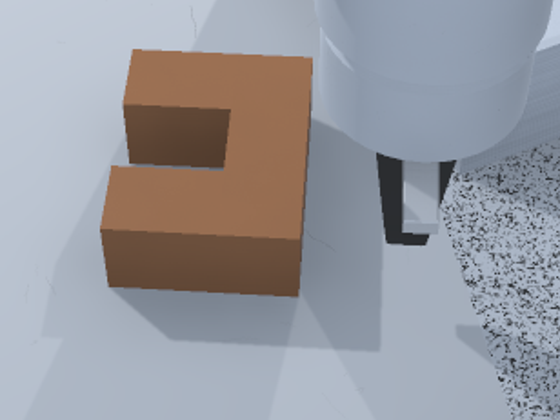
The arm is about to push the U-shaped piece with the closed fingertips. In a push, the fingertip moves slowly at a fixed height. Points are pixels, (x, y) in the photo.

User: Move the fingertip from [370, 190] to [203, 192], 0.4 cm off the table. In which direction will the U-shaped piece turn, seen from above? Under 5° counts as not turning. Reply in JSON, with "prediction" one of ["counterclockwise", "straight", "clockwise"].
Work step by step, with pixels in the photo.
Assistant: In the photo, it goes mostly left.
The center of mass is at [222, 169]. Projected to the push's height, it's at [223, 192].
The push's line passes through the center of mass.
Pushing left, through the center of mass, slides it with almost no turn.
Answer: {"prediction": "straight"}
